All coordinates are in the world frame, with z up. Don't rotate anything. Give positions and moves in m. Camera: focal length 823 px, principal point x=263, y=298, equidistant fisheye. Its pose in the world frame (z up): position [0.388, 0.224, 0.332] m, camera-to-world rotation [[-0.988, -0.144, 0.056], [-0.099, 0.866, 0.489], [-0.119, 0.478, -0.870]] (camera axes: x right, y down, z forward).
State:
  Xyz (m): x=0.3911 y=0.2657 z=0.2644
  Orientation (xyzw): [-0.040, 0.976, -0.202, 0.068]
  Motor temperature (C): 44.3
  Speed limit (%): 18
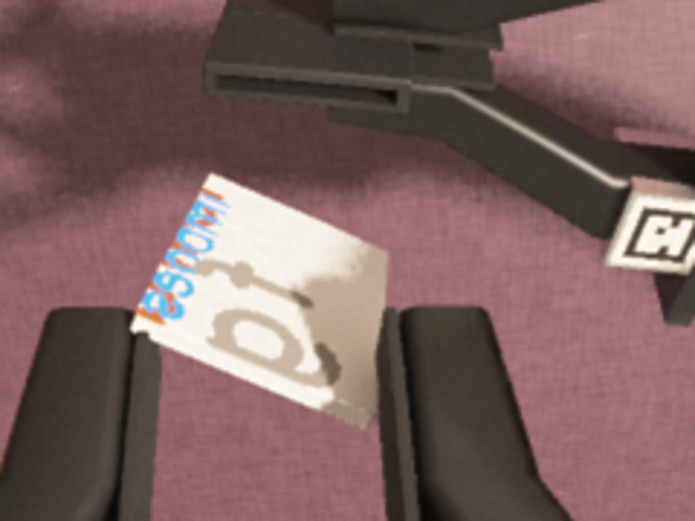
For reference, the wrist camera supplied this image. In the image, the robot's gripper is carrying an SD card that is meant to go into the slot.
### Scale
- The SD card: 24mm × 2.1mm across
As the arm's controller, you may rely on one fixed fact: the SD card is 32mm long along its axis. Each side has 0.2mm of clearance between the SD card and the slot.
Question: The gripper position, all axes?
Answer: x=0.3911 y=0.2657 z=0.2644
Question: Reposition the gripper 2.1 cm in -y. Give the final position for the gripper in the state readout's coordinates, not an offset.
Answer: x=0.3911 y=0.2447 z=0.2644
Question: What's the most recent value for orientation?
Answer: [-0.040, 0.976, -0.202, 0.068]
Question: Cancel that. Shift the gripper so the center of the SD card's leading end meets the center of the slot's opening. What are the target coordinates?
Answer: x=0.3926 y=0.2522 z=0.2521
